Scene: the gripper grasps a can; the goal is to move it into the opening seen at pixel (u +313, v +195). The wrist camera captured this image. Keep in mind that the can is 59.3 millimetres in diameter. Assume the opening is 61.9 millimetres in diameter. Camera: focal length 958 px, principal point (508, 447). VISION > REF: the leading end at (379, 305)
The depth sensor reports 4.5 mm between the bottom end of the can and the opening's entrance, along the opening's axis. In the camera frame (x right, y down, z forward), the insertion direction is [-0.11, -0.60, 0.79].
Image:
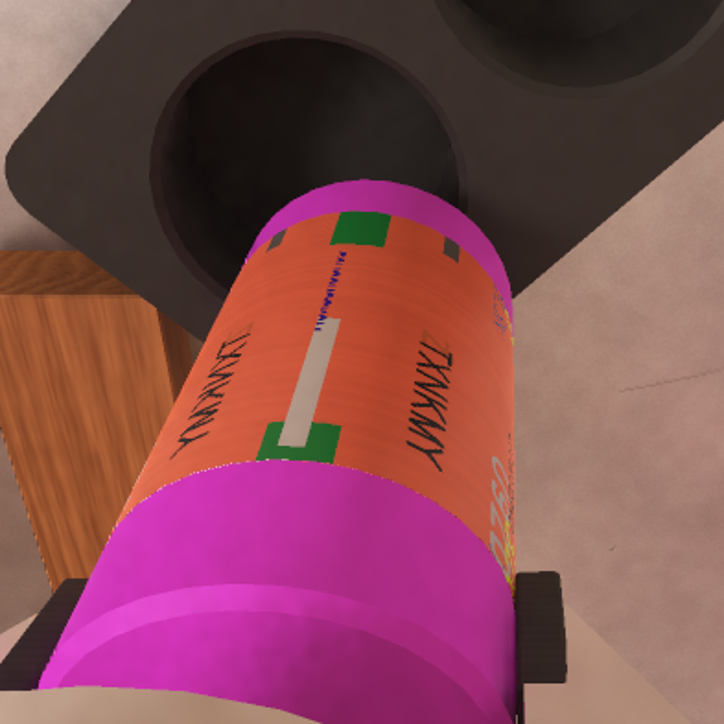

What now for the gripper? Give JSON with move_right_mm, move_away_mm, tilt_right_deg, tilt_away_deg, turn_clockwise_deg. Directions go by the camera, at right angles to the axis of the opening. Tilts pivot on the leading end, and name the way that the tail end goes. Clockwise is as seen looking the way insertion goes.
{"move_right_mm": -15.5, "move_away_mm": -22.1, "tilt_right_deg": 6, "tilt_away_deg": -1, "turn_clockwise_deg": 0}

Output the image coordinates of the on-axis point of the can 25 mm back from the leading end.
(366, 364)

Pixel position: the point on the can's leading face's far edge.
(371, 406)

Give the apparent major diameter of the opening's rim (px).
306

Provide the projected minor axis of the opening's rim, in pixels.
277

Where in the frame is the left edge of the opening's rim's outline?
(159, 179)

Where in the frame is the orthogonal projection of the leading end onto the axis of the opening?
(311, 203)

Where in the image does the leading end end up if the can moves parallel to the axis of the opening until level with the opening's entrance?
(379, 295)
